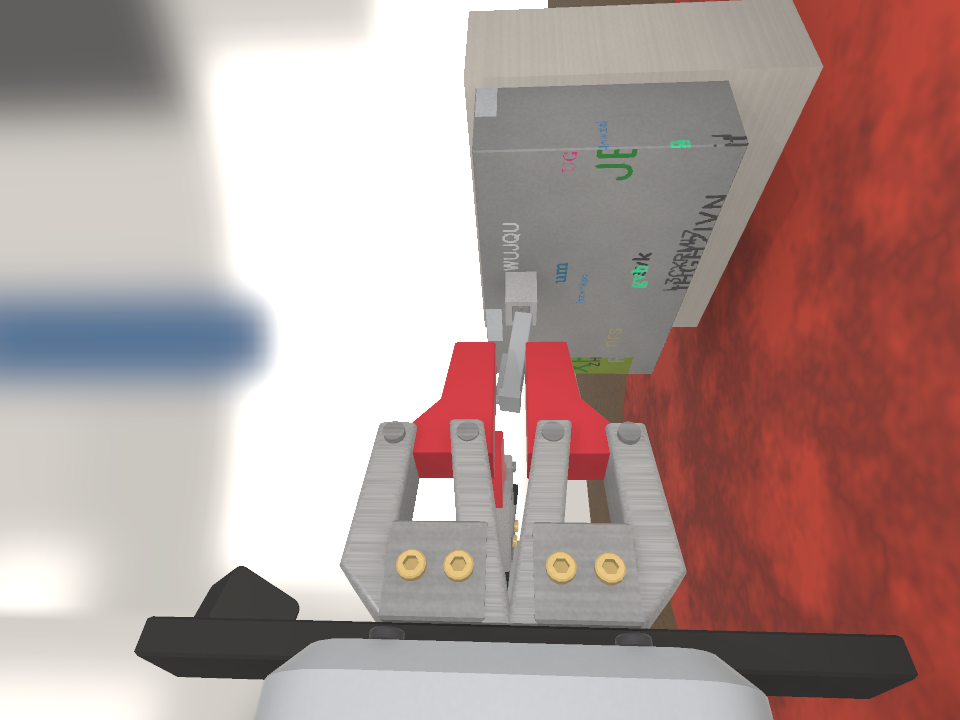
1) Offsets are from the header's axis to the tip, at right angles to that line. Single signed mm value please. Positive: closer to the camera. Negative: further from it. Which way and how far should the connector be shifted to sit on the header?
-1.5

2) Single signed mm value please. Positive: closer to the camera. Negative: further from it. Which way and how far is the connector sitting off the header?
1.5

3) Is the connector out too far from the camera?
No

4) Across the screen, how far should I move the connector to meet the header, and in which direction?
0.8 mm to the left

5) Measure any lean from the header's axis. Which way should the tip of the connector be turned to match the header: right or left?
Left

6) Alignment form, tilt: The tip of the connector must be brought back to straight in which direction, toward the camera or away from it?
The tip must be brought back 2° away from the camera.
